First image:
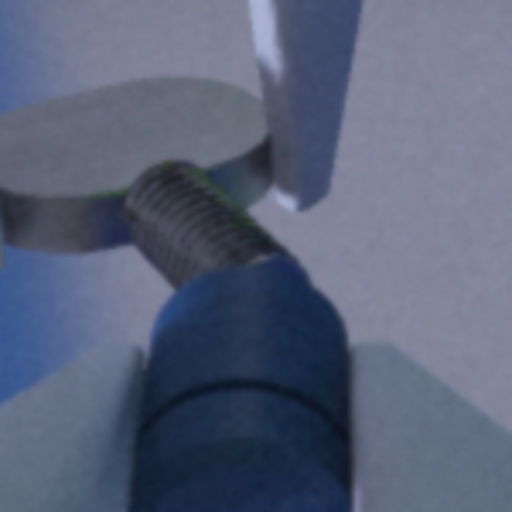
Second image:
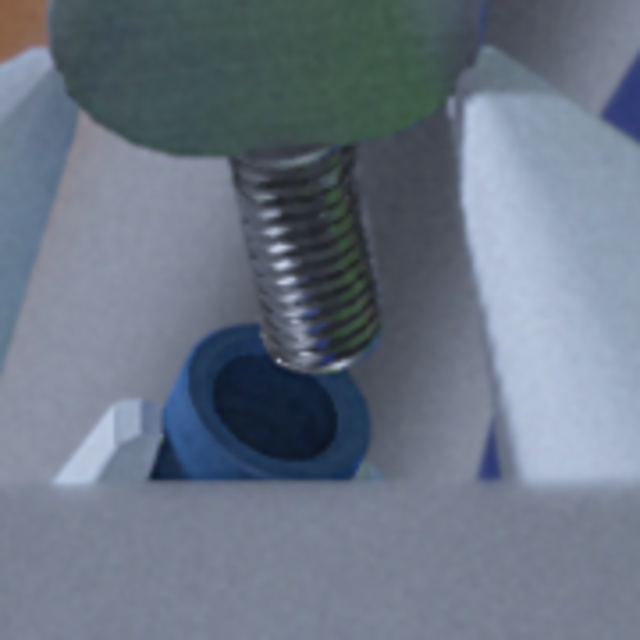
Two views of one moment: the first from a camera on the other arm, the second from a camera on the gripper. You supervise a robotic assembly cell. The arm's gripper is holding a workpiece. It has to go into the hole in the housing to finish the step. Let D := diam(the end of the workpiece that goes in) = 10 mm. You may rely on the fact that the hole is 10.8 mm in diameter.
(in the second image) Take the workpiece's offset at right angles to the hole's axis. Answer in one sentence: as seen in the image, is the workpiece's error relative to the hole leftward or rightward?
Its error is rightward.
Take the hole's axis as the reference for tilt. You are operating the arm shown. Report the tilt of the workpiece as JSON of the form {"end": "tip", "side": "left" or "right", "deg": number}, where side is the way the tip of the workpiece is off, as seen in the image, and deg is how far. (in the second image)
{"end": "tip", "side": "right", "deg": 27}
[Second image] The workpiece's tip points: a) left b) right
b
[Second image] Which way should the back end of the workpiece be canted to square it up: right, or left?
It should be canted right.
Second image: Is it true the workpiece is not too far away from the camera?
No
